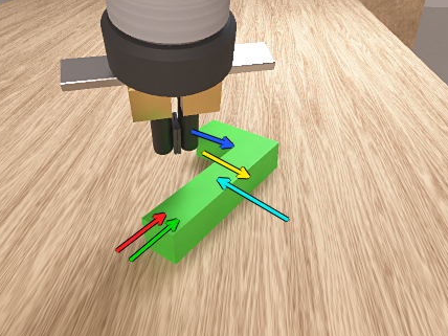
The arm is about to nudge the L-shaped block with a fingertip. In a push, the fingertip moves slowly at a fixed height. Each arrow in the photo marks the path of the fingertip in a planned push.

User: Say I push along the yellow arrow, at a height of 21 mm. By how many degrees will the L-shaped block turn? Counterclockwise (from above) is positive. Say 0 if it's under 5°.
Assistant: -30
